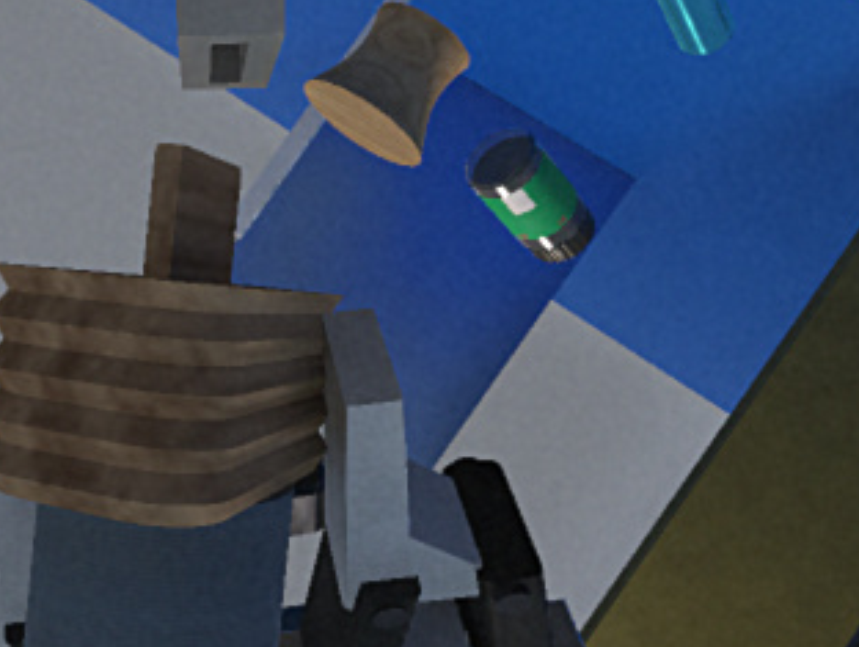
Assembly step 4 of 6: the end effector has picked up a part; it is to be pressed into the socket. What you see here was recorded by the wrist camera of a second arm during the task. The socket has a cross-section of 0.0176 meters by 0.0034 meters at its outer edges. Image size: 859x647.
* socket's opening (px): (227, 65)
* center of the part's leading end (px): (202, 156)
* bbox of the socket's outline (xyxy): [209, 43, 249, 83]
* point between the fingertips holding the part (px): (178, 376)
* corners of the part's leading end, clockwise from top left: (158, 143), (183, 144), (240, 167), (217, 166)
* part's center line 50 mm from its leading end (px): (156, 614)
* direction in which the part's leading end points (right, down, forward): [0.10, -0.99, -0.03]
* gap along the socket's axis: 8 mm
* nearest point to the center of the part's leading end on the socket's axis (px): (229, 147)
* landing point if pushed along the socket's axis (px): (200, 79)
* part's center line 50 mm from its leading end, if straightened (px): (212, 617)

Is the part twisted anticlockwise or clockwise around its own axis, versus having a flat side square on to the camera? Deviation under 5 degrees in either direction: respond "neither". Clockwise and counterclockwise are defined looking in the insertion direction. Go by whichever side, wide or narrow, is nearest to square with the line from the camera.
anticlockwise

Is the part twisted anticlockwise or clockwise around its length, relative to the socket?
anticlockwise

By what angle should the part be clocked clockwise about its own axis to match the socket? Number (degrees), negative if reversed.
23

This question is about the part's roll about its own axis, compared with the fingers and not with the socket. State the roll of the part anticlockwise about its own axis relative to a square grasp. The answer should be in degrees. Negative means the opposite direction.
23

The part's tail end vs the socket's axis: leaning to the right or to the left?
left

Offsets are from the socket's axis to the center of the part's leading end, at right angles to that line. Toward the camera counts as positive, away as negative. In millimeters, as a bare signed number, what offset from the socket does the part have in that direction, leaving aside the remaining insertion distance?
-6

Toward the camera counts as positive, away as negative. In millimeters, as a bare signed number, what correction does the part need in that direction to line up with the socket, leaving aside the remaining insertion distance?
6
